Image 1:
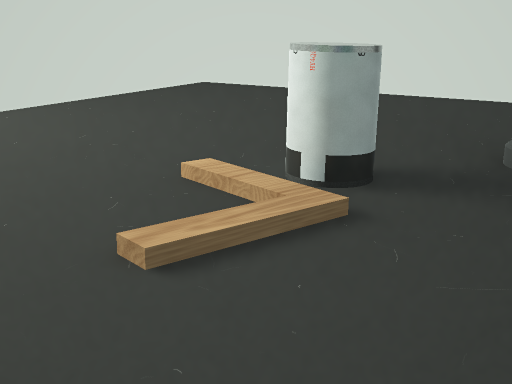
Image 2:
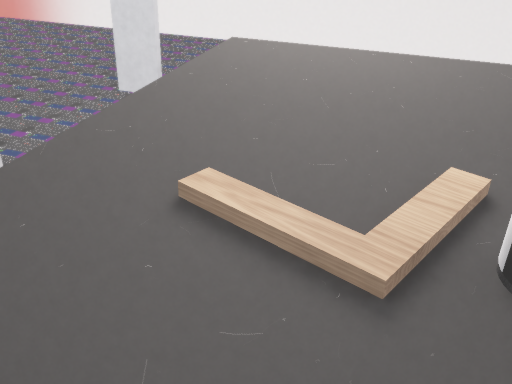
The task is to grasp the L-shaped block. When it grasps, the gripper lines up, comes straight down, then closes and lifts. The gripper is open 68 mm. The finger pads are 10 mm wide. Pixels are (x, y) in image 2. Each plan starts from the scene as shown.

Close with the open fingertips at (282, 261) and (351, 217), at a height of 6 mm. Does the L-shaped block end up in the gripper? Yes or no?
Yes

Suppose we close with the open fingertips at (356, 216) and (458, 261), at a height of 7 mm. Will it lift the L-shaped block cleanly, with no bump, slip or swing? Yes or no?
Yes

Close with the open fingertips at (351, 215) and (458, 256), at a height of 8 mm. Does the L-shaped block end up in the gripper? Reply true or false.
true
